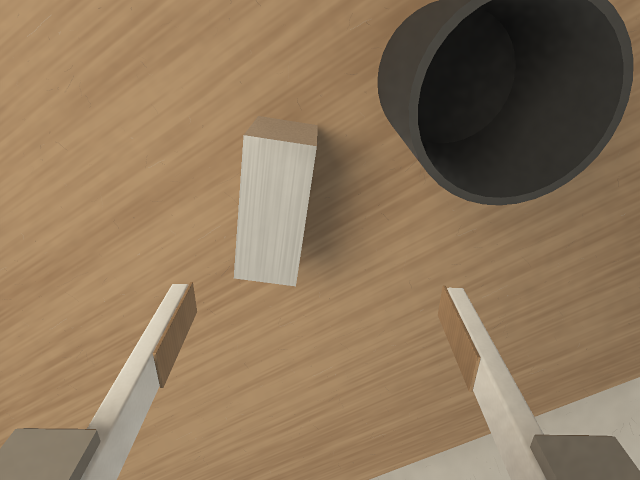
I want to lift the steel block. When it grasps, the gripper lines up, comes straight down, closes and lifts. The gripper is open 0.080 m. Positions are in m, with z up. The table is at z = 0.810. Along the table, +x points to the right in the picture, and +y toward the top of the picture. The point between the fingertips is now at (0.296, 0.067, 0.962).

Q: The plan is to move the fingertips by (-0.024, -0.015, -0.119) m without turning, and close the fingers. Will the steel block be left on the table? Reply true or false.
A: false
